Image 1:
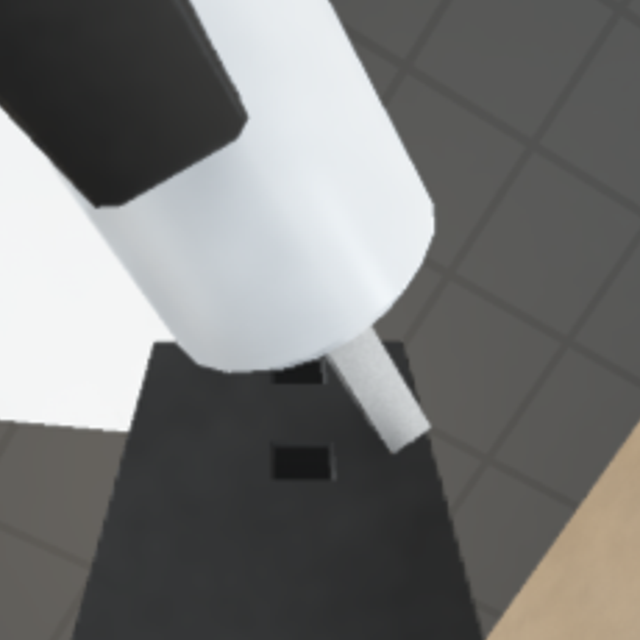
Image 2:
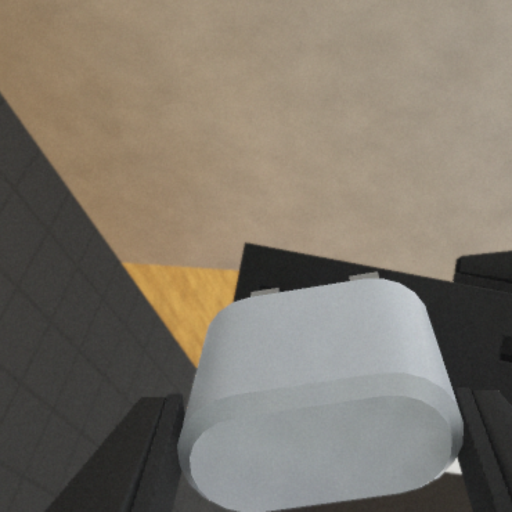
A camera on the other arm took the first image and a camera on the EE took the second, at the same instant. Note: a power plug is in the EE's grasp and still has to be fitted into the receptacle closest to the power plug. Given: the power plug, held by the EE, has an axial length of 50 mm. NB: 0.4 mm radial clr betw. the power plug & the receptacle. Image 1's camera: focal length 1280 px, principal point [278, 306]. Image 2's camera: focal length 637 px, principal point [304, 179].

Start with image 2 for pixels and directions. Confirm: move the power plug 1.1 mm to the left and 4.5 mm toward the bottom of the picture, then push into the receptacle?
Not yet. Tilt the power plug's rear end 13° to the left and 30° toward the top of the picture, pivoting on its tip. Roll it 18° clockwise, as seen from its rear end. Then make that move, and guide it straight in.

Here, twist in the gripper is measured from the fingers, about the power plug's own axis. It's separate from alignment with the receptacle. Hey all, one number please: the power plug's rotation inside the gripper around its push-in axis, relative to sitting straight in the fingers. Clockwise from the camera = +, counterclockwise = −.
-9°

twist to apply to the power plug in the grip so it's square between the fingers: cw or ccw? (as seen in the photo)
cw
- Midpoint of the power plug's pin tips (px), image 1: [349, 364]
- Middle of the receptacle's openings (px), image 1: [300, 410]
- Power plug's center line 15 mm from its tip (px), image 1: [278, 249]
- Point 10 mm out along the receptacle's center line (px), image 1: [301, 311]
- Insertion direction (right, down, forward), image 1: [0.00, 0.95, 0.31]
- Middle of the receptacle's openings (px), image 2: [316, 308]
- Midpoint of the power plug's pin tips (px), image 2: [315, 288]
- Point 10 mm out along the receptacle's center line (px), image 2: [304, 309]
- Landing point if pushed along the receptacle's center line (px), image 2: [320, 288]
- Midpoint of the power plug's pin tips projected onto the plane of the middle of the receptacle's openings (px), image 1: [348, 411]
